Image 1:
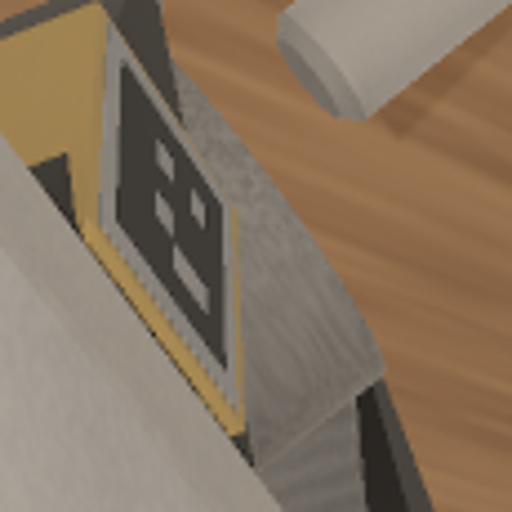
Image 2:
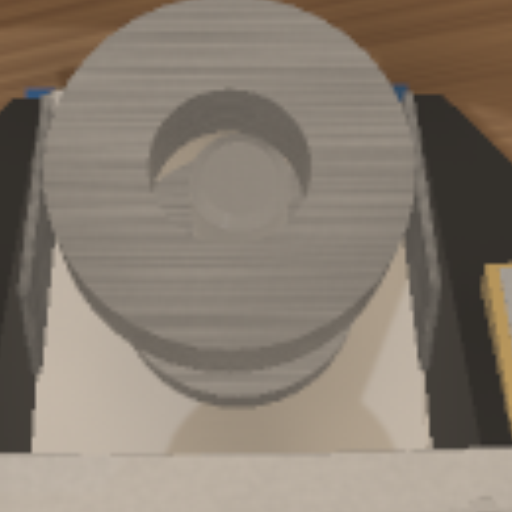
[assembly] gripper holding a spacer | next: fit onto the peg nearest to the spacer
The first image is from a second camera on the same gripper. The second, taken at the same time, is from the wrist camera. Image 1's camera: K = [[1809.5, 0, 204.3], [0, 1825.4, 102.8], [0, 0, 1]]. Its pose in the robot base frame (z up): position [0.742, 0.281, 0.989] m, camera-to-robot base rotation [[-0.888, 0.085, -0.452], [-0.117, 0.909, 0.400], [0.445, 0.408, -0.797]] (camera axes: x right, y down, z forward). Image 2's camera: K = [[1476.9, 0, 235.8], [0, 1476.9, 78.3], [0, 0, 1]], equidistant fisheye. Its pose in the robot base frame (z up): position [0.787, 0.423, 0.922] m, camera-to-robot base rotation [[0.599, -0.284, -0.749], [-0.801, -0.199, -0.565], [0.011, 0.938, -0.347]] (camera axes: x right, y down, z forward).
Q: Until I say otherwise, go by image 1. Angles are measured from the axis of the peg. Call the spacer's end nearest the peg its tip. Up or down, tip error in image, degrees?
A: Down 1.5°
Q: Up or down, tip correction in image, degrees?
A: Up 1.5°
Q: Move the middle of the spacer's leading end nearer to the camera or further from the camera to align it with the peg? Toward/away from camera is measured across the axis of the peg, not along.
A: further
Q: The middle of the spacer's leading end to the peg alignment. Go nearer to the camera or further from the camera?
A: further
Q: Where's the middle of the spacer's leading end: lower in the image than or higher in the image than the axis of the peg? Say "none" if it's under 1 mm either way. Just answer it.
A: lower
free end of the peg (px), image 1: [307, 78]
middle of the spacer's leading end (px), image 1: [250, 196]
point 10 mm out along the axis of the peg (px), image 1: [207, 157]
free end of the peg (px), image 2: [239, 178]
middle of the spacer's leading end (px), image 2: [227, 203]
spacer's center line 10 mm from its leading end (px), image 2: [229, 171]
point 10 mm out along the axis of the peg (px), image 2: [239, 148]
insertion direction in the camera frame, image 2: [0.00, 0.35, 0.94]
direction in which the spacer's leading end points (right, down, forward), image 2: [-0.02, 0.36, 0.93]
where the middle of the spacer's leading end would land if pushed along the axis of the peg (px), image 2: [227, 228]
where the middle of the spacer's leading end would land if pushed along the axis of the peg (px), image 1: [348, 117]
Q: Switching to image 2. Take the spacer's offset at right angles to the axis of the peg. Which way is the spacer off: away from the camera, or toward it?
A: toward
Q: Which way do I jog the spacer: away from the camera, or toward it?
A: away
